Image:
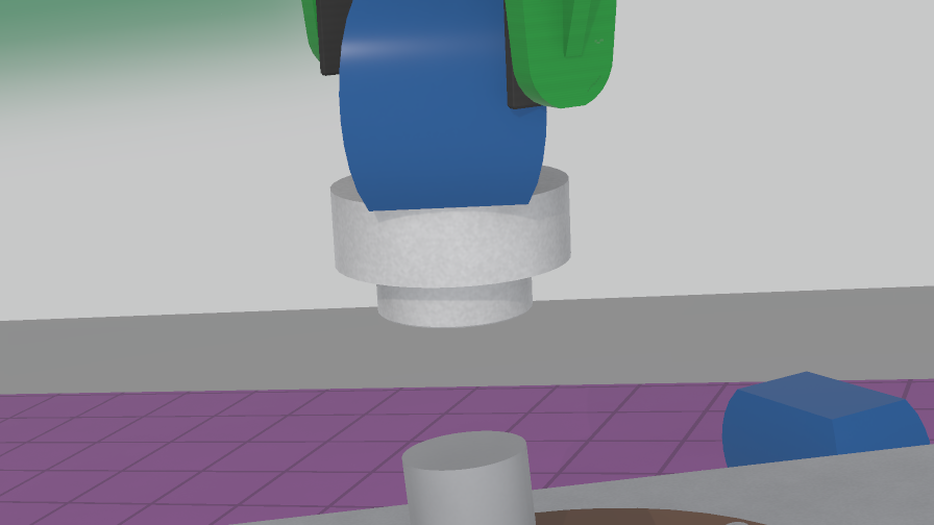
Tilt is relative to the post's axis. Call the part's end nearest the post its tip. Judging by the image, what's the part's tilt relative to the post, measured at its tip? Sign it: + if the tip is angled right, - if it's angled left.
-4°
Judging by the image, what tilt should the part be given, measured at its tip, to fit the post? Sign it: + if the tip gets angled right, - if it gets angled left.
4°
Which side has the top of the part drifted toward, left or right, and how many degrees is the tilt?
Right, 4°
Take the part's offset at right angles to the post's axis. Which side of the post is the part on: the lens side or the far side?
the lens side
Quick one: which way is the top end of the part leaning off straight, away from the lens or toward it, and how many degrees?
Toward the lens, 3°
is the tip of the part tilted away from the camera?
yes
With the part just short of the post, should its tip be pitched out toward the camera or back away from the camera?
Out toward the camera
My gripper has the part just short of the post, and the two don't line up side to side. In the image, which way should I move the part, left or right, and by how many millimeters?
Left, 1.7 mm
